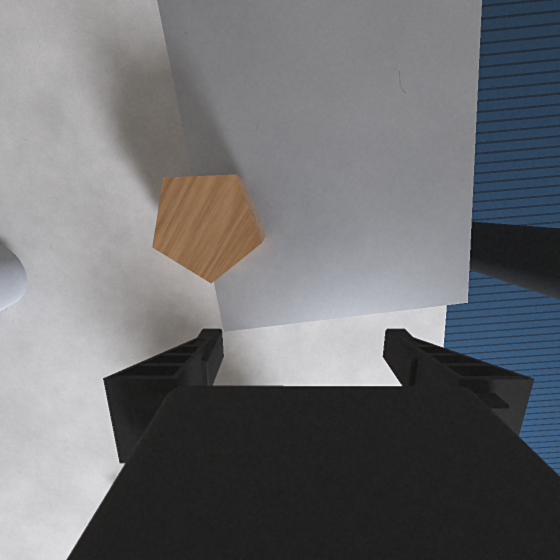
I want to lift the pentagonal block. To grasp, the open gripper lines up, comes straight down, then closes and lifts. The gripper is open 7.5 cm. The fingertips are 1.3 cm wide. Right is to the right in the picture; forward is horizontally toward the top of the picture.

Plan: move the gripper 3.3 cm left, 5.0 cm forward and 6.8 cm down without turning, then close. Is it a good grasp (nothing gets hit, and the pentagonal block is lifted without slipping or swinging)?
No
